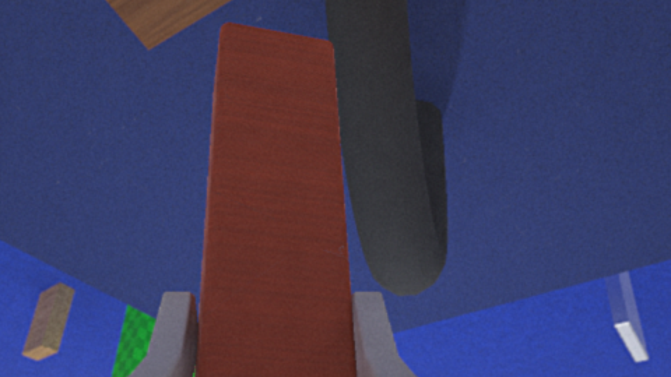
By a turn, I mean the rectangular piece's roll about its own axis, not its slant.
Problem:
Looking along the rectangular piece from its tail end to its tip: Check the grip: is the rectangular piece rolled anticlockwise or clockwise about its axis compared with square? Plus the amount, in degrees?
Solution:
clockwise, 11 deg
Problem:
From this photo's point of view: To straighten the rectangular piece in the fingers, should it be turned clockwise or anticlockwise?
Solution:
anticlockwise
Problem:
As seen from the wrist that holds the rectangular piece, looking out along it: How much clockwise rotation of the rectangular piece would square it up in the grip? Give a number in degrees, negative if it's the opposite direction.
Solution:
-11
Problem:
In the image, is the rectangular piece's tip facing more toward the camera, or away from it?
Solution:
away
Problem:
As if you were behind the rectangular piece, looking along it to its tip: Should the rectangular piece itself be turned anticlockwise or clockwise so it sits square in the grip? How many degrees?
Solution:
anticlockwise, 11 deg
